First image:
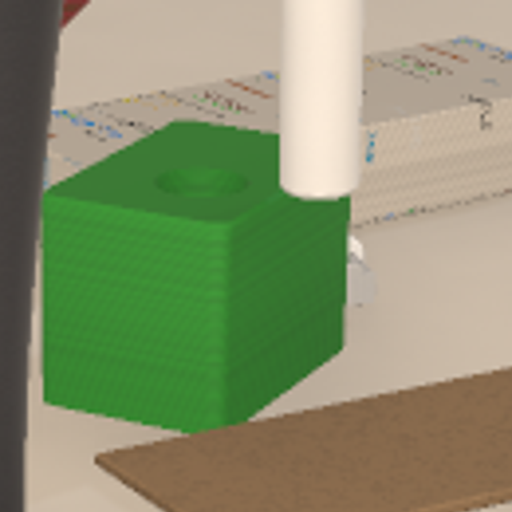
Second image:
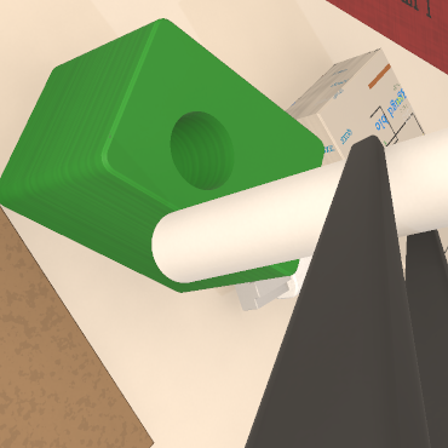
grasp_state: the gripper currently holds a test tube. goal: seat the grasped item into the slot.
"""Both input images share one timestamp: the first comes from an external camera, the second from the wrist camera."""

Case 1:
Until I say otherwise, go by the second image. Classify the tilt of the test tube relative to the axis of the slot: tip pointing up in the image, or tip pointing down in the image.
down

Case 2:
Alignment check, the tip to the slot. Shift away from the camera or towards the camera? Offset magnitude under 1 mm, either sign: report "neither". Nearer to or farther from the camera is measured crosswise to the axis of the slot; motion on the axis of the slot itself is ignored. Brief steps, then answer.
The second image: tip at (180, 247), slot at (203, 150)
The first image: tip at (319, 186), slot at (201, 182)
Let g be the gap along the axis, d the offset away from the second image's camera, and s the offset downward in the second image
s ≈ 19.8 mm
In the second image it looks -10.8 mm out along the axis: 0.68 g + 0.73 d - 0.06 s = -10.8
In the first image it looks -0.5 mm out along the axis: 0.96 g + 0.28 d + 0.06 s = -0.5
Solving: g = 2.9 mm, d = -15.8 mm
Answer: away

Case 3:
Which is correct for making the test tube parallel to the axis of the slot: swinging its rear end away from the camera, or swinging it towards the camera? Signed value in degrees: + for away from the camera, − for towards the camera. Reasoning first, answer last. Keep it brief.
If it were straight, the test tube would be seen about 39° from end-on
It's seen about 37° from end-on
Its rear end leans 39 - 37 = 2° towards the camera, so its tip points away from the camera
Answer: +2

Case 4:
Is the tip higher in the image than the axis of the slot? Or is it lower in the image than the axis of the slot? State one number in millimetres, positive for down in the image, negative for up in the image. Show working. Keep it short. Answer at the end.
Tip at (180, 247), slot at (203, 150)
Gap along the axis ≈ 2.9 mm
Pushed straight in, it lands at (171, 249)
Its miss has a component of 87.5 px down in the image
Scale that way ≈ 4.42 px/mm
Offset = 87.5 / 4.42 = 19.8 mm
Answer: +19.8
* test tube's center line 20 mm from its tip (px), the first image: (320, 84)
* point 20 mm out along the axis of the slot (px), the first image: (203, 80)
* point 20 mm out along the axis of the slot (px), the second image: (264, 132)
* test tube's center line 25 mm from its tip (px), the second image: (257, 227)
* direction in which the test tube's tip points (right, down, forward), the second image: [-0.78, 0.24, 0.58]
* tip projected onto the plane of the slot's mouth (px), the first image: (318, 201)
